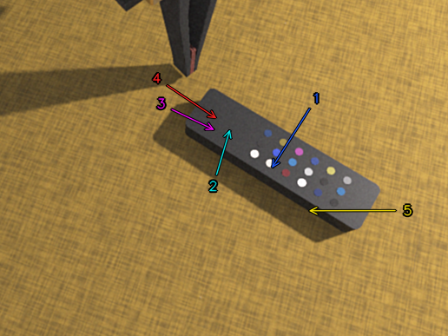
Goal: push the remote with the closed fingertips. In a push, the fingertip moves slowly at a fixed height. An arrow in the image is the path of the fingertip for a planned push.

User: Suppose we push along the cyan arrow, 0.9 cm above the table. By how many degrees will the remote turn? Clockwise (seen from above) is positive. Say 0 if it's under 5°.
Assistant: 19
